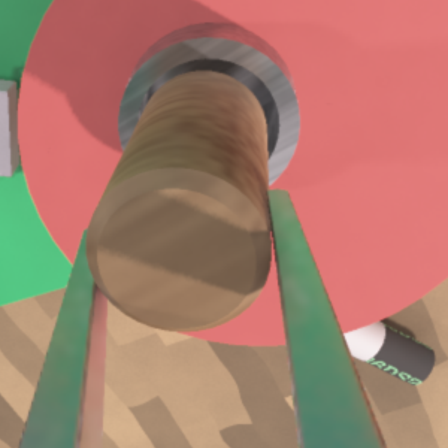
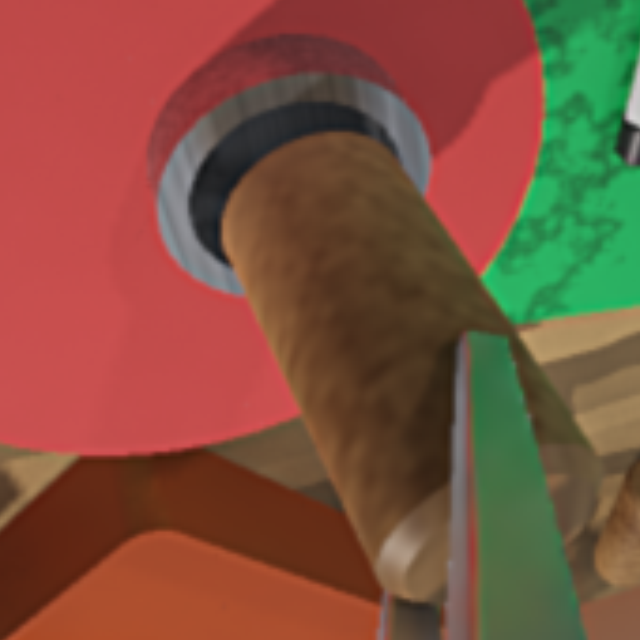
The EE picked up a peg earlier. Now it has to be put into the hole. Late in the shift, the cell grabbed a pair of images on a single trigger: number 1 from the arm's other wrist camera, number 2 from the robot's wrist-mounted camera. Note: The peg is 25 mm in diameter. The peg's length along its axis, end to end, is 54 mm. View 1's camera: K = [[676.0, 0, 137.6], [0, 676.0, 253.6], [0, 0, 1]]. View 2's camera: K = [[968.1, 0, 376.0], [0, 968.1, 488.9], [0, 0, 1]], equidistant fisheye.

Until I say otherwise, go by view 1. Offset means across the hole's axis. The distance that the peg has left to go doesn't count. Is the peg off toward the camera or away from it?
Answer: toward
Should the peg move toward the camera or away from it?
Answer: away
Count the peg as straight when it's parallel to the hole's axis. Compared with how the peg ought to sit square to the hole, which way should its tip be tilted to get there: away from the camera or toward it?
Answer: Toward it
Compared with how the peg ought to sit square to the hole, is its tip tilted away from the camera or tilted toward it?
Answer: Away from the camera
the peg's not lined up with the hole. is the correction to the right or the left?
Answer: to the right
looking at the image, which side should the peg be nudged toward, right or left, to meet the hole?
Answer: right
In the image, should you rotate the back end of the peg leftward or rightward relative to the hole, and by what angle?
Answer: Rightward, 2°
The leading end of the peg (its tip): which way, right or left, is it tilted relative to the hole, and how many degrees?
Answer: Right, 2°
